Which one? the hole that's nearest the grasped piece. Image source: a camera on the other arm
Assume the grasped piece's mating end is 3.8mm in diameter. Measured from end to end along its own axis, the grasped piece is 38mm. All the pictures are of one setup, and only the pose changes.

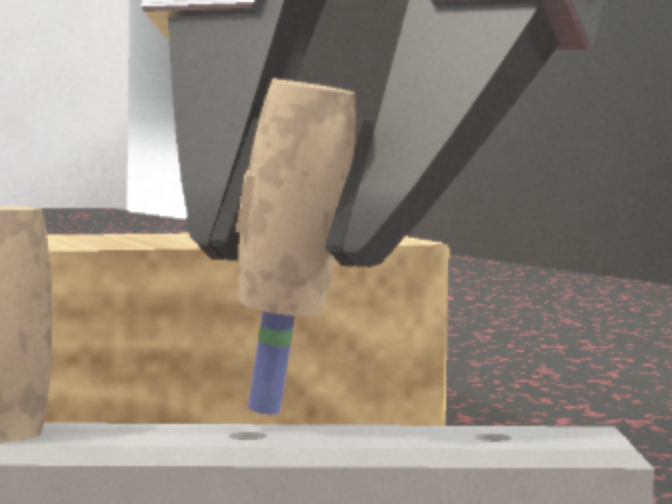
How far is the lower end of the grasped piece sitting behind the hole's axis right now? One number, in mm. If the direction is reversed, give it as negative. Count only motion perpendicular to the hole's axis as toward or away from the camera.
3
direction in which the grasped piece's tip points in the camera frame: [-0.16, 0.98, 0.13]

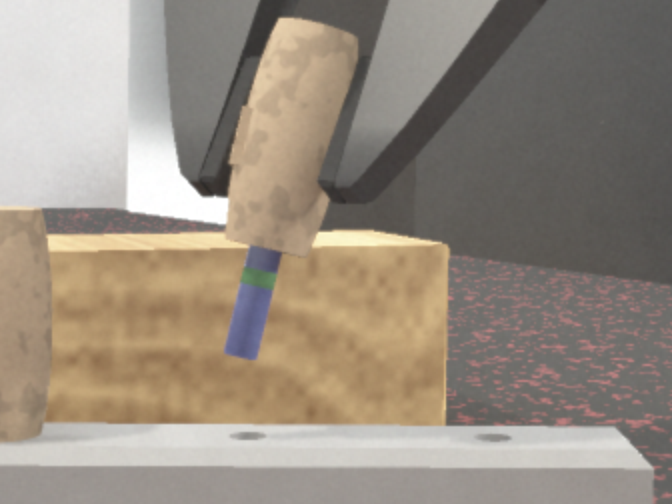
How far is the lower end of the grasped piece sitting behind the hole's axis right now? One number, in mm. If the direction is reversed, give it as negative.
-2
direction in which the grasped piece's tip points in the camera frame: [-0.23, 0.97, -0.05]

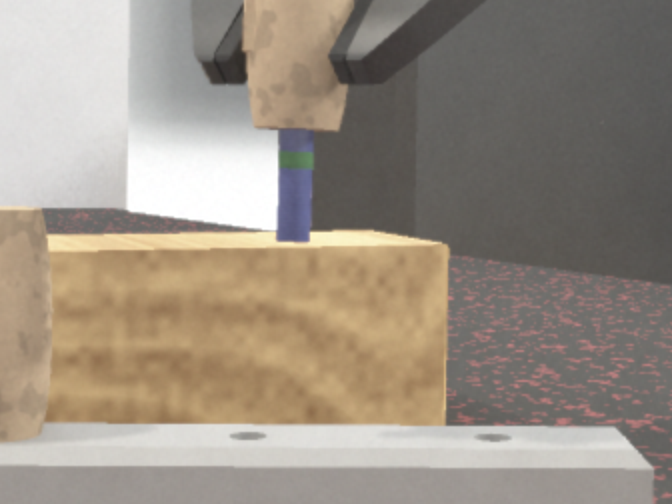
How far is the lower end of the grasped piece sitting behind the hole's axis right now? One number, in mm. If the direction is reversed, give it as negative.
-3
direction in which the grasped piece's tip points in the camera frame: [-0.04, 1.00, 0.03]

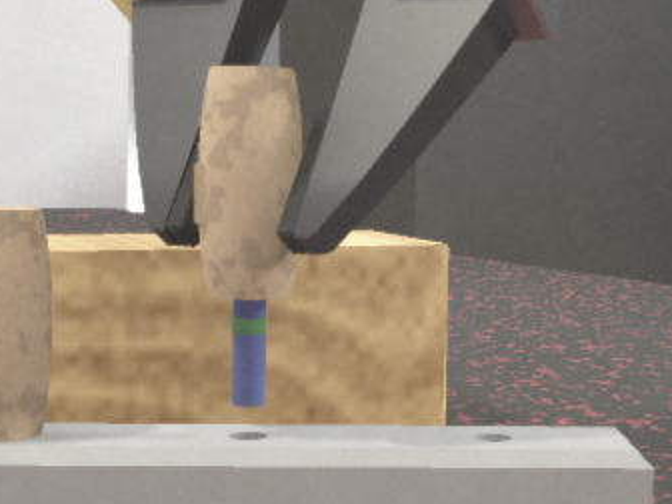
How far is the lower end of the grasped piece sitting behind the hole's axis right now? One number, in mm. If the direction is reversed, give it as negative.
0
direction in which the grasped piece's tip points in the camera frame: [-0.02, 1.00, 0.07]

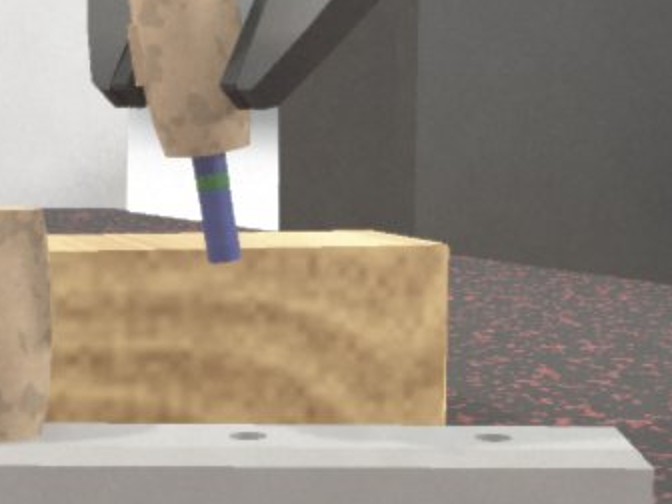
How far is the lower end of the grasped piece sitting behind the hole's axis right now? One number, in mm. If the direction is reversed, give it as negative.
-1
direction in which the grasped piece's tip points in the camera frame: [0.13, 0.97, 0.19]

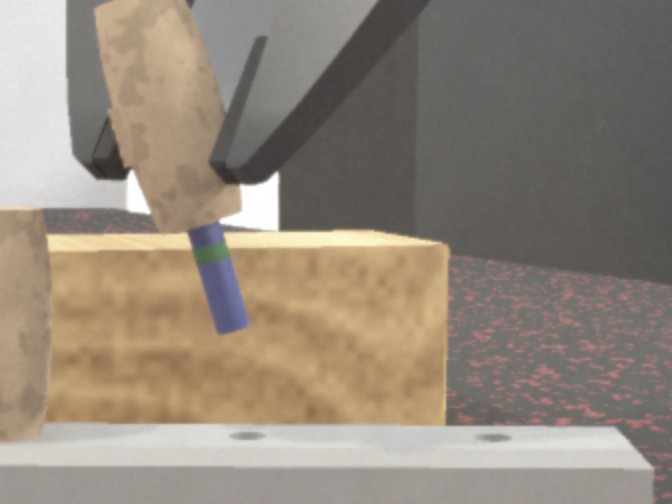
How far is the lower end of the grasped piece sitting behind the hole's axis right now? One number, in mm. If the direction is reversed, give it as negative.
-2
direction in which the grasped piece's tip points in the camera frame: [0.26, 0.96, 0.11]
